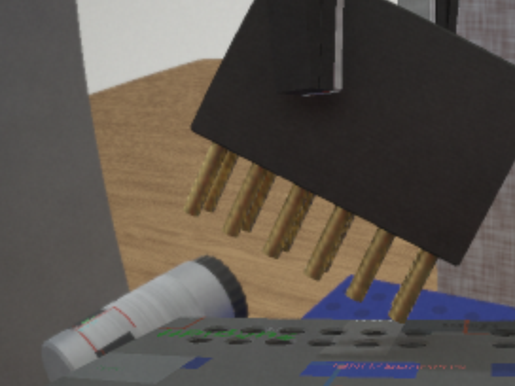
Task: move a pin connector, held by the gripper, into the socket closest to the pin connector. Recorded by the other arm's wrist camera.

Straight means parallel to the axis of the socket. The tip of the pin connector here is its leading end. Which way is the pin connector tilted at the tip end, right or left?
Left

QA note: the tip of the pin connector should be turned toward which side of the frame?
Right

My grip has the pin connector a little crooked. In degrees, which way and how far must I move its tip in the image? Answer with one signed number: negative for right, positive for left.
-27.0°

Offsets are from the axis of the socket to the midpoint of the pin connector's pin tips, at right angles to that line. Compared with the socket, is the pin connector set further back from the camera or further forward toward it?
Further forward

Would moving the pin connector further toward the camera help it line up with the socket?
No

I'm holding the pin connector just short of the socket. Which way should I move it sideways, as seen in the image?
Right.

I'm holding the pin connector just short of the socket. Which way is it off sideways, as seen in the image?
Left.

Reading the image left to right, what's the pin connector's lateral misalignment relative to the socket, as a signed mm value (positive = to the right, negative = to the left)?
-0.9 mm
